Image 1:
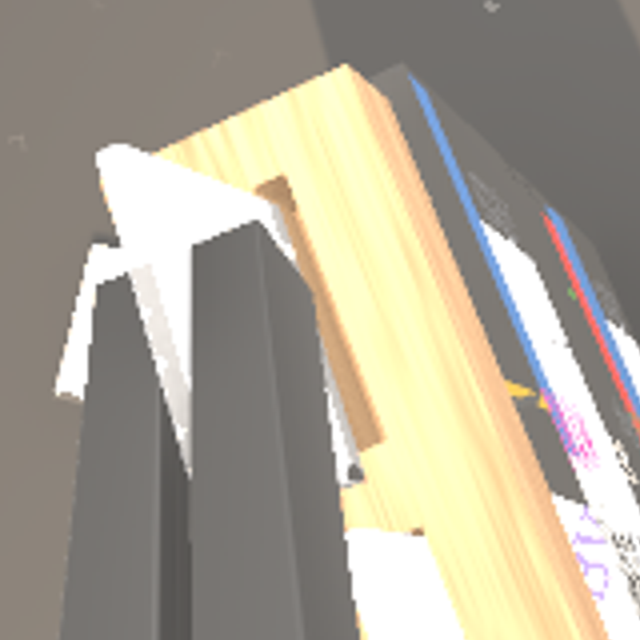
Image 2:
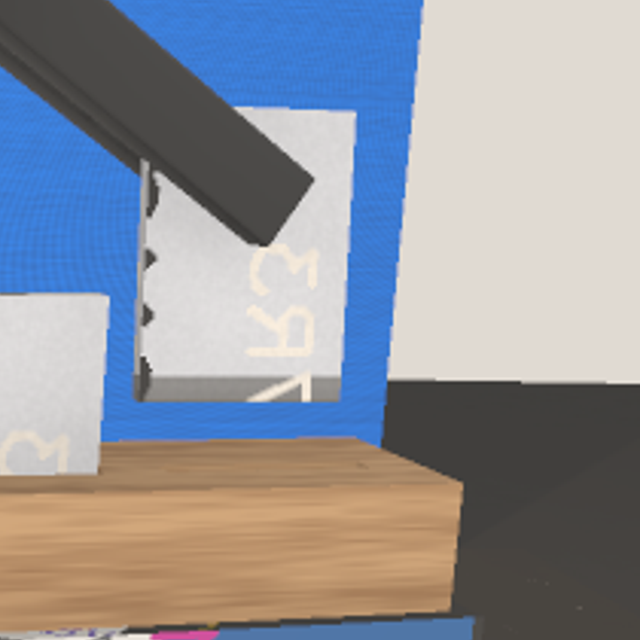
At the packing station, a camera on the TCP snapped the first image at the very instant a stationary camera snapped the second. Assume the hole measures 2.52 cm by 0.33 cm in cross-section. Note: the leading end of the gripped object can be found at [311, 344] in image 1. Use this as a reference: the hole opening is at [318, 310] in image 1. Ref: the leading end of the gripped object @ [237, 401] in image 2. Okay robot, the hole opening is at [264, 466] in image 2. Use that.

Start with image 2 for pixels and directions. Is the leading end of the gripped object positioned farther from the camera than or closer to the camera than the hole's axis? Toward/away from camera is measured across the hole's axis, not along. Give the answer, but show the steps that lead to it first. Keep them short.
Image 2: leading end at [237, 401], hole at [264, 466]
Image 1: leading end at [311, 344], hole at [318, 310]
Let g be the gap along the axis, d the offset away from image 2's camera, and s the offset to the right in image 2
s ≈ -3.6 mm
In image 2 it looks 6.9 mm out along the axis: 0.98 g + 0.2 d = 6.9
In image 1 it looks -0.6 mm out along the axis: 0.31 g + 0.9 d + 0.32 s = -0.6
Solving: g = 7.4 mm, d = -1.9 mm
Answer: closer
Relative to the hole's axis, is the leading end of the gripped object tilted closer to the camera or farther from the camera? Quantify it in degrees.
closer, 4°
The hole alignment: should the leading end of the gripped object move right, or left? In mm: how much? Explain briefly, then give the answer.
Leading end at [237, 401], hole at [264, 466]
Gap along the axis ≈ 7.5 mm
Pushed straight in, it lands at [231, 467]
Its miss has a component of 32.7 px left
Scale that way ≈ 8.97 px/mm
Offset = 32.7 / 8.97 = 3.6 mm
Answer: right, 3.6 mm
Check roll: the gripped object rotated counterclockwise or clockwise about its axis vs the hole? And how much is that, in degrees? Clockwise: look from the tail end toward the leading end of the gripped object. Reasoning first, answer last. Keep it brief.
Across its leading end, its midline runs from [135, 401] to [335, 401]
Matched to the hole, that would run from [137, 402] to [333, 400]
So it's rolled about 3° clockwise
Answer: clockwise, 3°
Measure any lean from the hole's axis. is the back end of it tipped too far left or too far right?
left
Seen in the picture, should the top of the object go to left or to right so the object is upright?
right
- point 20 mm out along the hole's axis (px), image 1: [247, 277]
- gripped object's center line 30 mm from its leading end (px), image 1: [164, 308]
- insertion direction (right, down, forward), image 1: [0.33, 0.28, 0.90]
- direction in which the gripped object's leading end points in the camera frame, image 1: [0.39, 0.25, 0.89]
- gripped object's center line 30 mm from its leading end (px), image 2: [250, 126]
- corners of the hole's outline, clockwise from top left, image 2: [156, 465], [356, 461], [370, 467], [168, 472]
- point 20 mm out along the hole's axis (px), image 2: [279, 288]
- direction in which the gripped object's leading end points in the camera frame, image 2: [-0.04, 0.98, 0.18]
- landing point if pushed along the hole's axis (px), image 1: [336, 354]
